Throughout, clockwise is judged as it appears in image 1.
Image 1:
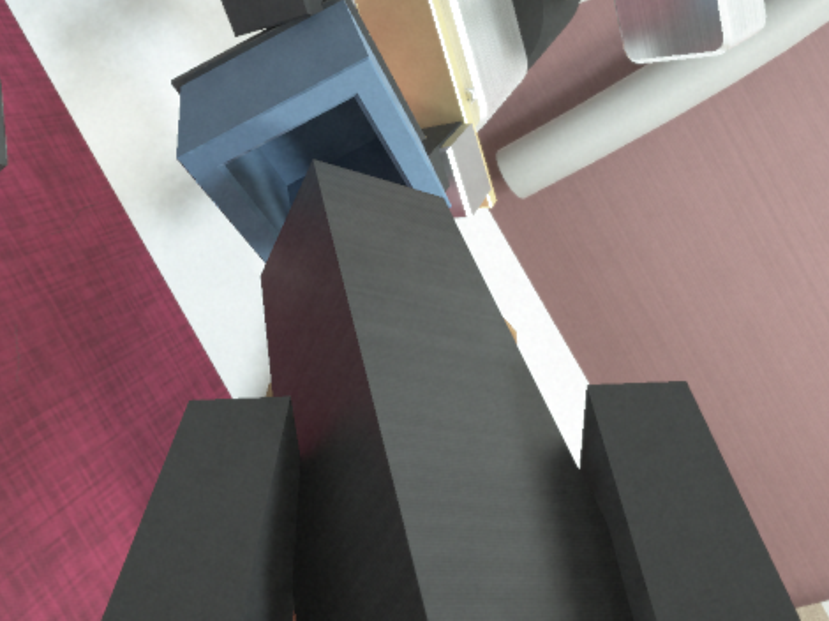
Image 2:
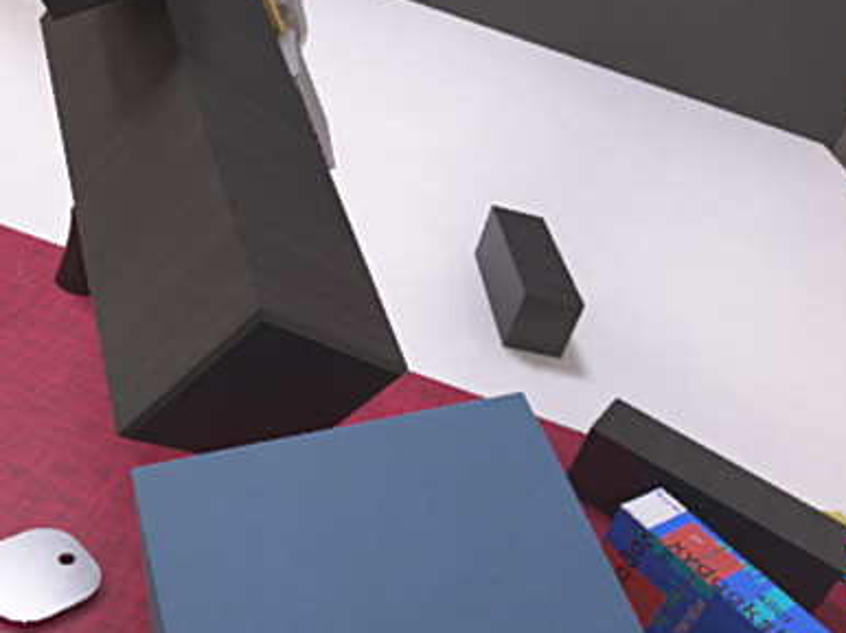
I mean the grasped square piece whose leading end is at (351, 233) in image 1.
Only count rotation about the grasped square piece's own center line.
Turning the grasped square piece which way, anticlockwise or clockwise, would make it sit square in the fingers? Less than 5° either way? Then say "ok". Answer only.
Anticlockwise
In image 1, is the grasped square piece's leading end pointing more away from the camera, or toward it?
Away
